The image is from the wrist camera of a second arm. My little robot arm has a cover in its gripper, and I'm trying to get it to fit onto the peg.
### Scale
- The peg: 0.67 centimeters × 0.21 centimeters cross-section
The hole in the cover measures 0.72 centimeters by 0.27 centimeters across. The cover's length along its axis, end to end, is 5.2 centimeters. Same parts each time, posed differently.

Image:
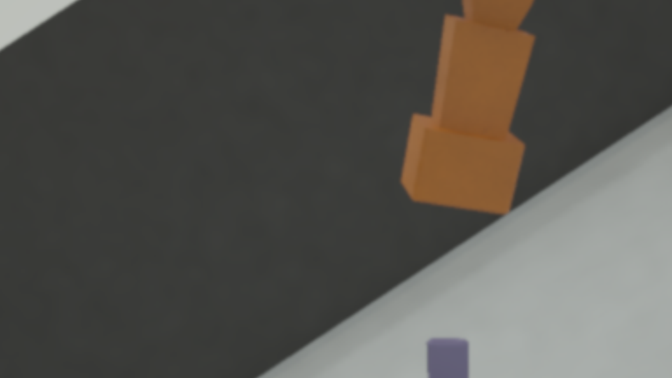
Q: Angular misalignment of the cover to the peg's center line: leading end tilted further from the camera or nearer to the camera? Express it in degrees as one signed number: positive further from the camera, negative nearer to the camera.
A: 0
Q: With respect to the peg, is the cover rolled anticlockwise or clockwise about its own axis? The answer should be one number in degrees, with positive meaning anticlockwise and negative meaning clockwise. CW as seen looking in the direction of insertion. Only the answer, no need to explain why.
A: 16
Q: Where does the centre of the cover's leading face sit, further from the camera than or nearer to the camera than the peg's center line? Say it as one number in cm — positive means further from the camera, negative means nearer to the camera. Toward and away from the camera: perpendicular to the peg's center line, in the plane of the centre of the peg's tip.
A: 0.36
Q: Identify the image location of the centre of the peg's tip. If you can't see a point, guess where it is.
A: (447, 339)
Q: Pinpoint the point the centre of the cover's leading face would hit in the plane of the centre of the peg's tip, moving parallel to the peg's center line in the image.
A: (455, 330)

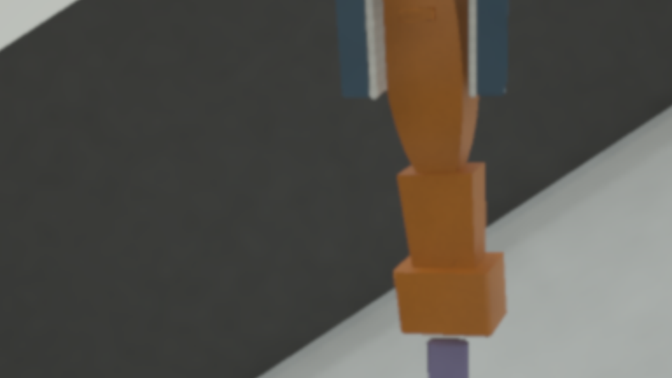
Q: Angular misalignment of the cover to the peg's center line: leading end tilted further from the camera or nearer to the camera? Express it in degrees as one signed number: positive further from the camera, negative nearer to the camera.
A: 0
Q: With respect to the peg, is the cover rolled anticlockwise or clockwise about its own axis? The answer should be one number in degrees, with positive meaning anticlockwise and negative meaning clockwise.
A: -14
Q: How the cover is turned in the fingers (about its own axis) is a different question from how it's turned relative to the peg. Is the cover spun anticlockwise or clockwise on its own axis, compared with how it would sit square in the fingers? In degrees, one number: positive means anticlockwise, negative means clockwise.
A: -14
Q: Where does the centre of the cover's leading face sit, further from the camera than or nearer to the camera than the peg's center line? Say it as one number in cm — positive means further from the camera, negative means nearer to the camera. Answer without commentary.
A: 0.05
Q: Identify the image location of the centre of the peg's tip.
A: (447, 339)
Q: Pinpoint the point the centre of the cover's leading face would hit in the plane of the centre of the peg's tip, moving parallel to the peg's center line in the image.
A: (454, 338)

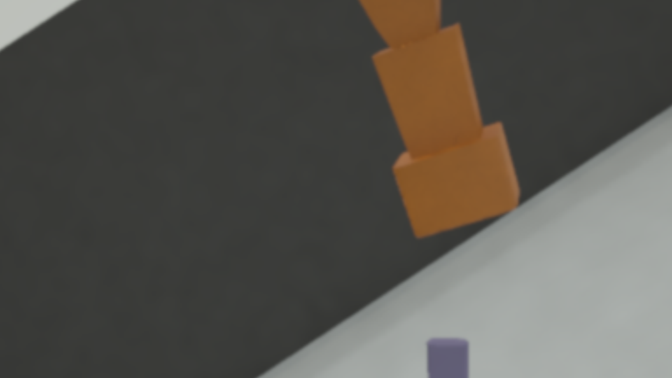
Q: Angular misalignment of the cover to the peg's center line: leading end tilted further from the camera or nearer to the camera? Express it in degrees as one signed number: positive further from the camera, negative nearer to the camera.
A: -1
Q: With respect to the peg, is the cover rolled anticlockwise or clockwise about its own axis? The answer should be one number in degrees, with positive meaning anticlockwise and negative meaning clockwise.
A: -2
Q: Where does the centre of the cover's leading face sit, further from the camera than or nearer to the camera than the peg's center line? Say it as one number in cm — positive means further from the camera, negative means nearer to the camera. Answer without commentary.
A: -0.30
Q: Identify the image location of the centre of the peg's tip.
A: (447, 339)
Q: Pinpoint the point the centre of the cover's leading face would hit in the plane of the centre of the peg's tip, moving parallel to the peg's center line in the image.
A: (469, 346)

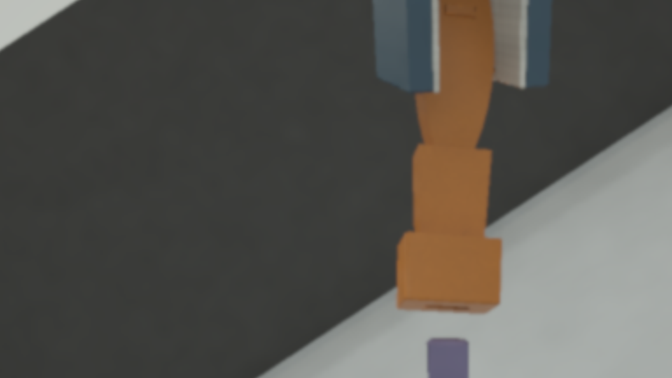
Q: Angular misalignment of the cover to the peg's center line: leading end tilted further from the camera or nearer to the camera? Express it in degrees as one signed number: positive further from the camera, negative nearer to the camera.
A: -30
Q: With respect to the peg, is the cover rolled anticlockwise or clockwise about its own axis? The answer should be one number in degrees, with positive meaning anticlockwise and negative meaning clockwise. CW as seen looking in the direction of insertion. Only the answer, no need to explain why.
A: 14
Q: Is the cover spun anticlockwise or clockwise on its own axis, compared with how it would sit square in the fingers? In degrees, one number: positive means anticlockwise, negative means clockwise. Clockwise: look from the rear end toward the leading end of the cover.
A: -3
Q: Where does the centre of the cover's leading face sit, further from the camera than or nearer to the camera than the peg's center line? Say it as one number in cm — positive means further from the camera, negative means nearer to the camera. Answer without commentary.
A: 0.01
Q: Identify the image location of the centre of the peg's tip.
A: (447, 339)
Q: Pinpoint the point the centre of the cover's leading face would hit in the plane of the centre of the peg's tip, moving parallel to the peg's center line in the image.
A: (447, 339)
